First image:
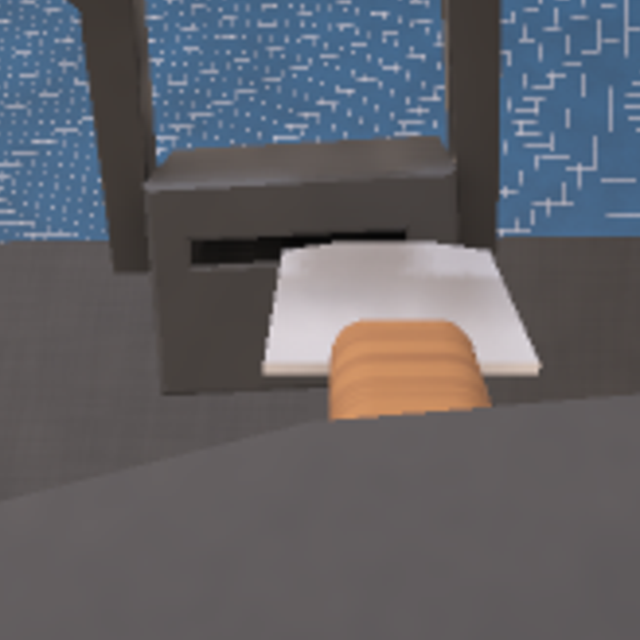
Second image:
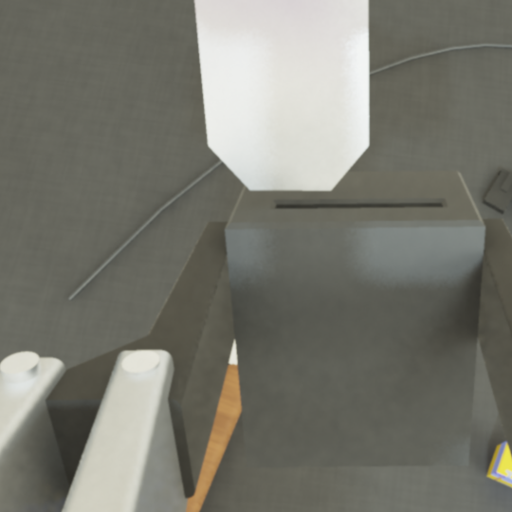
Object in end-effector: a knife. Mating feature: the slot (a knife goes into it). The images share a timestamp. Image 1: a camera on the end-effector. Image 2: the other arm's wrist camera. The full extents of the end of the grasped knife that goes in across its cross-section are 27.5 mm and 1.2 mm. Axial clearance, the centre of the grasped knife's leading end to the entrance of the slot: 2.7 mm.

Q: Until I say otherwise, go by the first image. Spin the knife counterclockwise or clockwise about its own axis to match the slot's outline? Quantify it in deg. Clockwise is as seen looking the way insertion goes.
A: 3° counterclockwise
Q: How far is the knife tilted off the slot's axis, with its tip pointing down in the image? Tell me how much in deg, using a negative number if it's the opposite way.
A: -1
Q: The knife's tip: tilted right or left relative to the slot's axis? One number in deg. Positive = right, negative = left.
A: 0
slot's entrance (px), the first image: (298, 248)
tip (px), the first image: (384, 245)
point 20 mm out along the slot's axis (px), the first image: (294, 271)
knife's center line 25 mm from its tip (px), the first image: (389, 279)
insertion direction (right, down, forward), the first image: [0.00, -0.27, 0.96]
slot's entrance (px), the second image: (358, 203)
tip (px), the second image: (290, 189)
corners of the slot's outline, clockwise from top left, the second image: (275, 201), (441, 199), (443, 205), (274, 207)
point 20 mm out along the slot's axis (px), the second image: (357, 89)
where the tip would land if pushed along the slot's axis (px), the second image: (291, 204)
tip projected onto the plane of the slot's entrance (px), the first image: (384, 242)
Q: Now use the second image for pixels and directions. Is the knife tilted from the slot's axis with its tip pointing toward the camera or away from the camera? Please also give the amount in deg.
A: 1° toward
